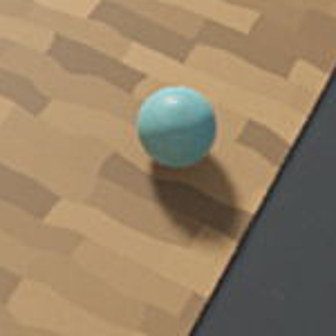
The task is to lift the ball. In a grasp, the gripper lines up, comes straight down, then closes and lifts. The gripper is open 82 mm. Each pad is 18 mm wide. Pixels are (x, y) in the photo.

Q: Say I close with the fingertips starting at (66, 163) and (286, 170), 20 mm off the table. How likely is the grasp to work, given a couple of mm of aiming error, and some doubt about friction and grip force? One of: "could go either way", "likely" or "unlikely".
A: unlikely
